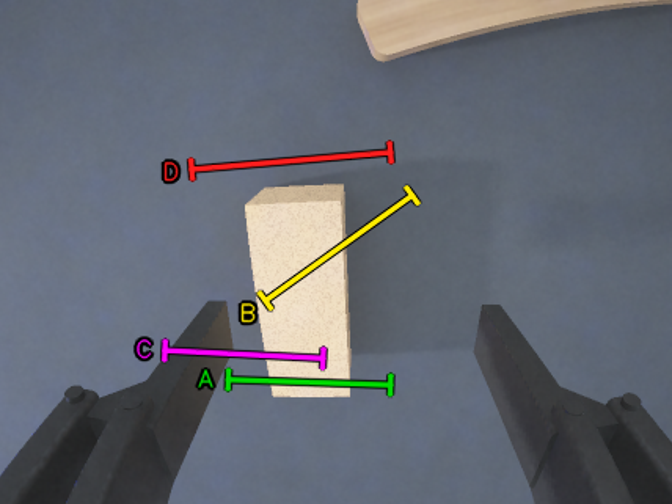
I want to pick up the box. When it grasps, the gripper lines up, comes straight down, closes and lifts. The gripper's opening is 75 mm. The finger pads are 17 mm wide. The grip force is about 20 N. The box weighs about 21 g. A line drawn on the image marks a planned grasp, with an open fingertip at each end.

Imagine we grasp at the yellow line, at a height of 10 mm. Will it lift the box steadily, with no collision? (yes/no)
no
